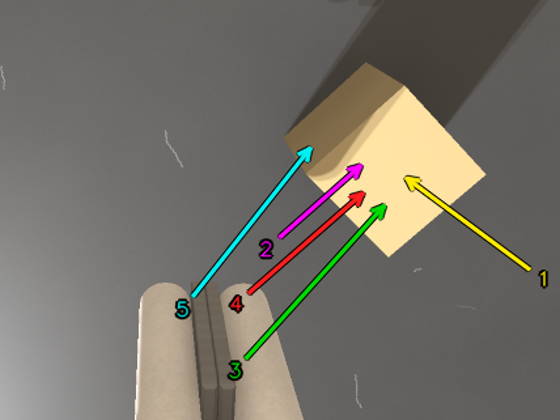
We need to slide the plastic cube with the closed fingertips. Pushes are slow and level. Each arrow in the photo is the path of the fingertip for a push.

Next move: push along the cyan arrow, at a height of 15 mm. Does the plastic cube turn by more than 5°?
Yes.
